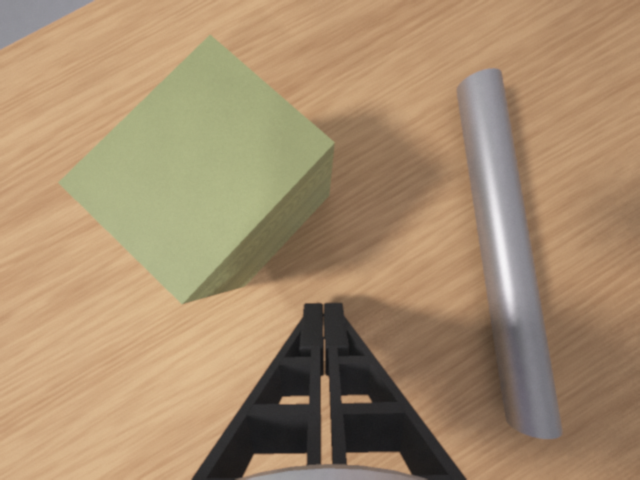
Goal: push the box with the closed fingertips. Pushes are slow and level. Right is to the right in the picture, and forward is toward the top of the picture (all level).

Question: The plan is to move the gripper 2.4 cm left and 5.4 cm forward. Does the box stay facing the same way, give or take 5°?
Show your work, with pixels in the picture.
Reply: The push goes from [323, 315] to [274, 203].
In the picture, it goes mostly up.
The center of mass is at [231, 190]. Projected to the push's height, it's at [245, 202].
The push's line passes right of the center of mass.
Pushing up, right of the center of mass, turns it counterclockwise.
Answer: No.
